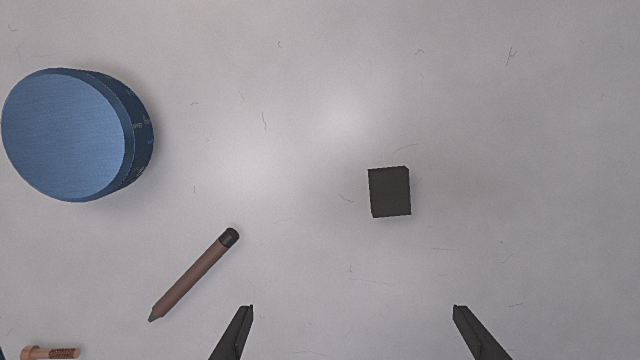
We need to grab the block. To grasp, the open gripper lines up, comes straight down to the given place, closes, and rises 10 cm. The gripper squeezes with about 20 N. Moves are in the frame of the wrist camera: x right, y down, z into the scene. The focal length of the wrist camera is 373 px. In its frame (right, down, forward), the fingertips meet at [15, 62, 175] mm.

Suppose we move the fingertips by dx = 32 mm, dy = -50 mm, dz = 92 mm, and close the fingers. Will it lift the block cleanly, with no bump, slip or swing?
Yes
